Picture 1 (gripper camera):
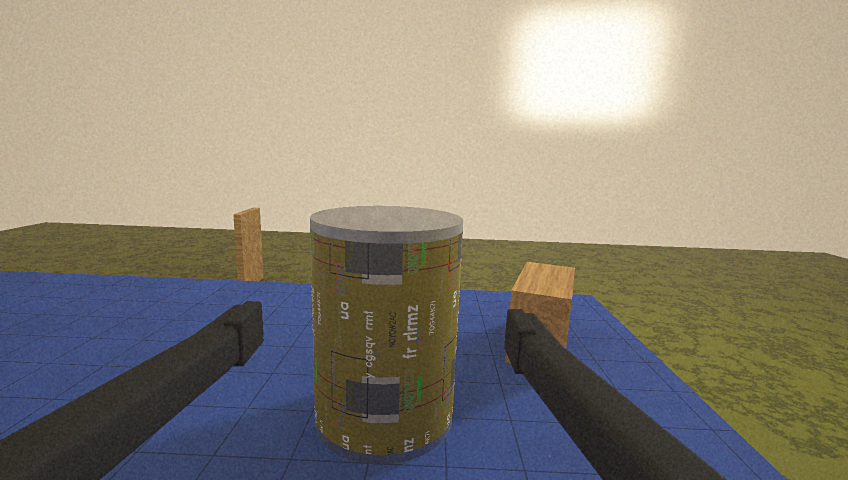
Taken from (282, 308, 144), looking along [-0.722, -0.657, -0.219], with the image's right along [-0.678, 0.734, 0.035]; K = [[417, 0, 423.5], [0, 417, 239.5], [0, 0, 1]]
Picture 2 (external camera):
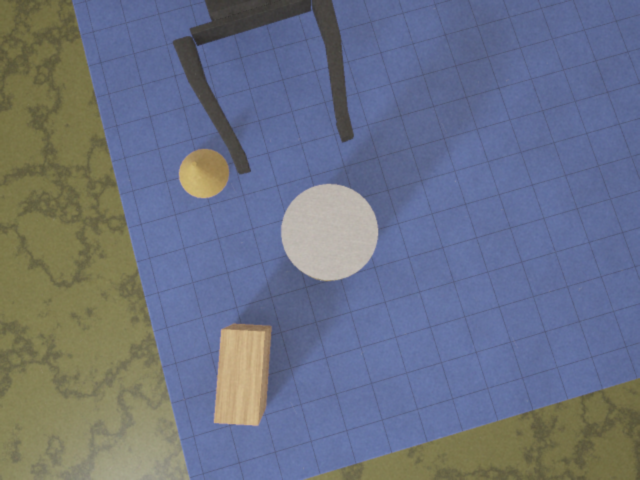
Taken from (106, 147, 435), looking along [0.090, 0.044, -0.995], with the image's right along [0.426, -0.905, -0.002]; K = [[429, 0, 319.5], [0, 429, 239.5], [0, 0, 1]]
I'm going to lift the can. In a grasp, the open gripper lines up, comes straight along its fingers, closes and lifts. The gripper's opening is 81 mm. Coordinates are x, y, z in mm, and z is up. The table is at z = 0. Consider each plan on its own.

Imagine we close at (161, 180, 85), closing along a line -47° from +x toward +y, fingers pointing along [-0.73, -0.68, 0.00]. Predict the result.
It slips out as the fingers close.

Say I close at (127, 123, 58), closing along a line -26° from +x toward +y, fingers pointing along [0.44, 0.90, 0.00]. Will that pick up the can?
No.
